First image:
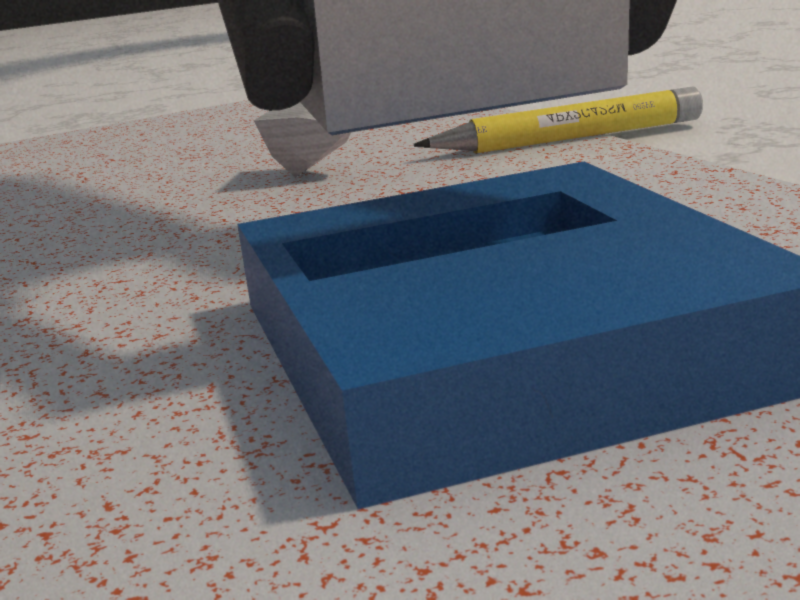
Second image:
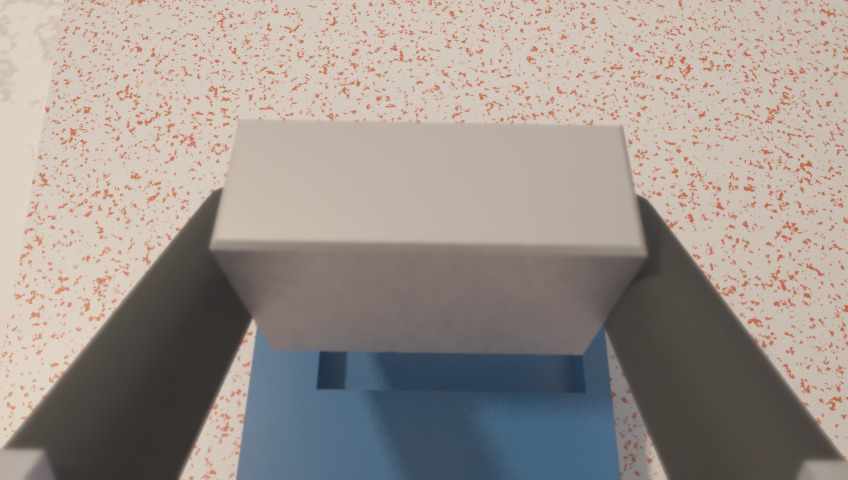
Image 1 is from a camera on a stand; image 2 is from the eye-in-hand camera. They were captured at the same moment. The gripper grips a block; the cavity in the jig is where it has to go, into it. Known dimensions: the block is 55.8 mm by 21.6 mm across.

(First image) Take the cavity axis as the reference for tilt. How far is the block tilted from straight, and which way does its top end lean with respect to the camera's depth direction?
5 degrees, top end toward the camera
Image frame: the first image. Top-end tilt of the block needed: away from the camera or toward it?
The top end needs tilting 5° away from the camera.
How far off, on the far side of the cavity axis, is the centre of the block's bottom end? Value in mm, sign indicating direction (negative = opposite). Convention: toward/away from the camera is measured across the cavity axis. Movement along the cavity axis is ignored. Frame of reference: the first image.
1.6
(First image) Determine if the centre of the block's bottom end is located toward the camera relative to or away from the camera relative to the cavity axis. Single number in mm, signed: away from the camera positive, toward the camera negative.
1.6
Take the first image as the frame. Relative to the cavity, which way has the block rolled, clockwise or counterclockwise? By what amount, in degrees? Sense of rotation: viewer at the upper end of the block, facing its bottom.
0 degrees
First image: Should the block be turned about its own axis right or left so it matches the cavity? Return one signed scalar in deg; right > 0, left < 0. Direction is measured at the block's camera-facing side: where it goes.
0
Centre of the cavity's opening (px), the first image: (446, 232)
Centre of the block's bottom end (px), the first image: (461, 98)
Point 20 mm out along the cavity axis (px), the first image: (436, 128)
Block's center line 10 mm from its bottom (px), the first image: (458, 43)
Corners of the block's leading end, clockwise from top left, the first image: (305, 106), (572, 65), (620, 89), (332, 135)
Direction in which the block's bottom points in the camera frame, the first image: [0.07, 0.90, 0.44]
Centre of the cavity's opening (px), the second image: (451, 335)
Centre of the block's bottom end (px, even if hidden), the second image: (429, 299)
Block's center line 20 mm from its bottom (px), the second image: (429, 248)
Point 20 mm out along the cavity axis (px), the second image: (455, 308)
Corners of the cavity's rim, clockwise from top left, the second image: (325, 282), (576, 286), (585, 393), (316, 389)
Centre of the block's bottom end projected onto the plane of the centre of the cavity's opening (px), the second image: (428, 335)
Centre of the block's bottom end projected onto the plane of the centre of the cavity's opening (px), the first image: (471, 227)
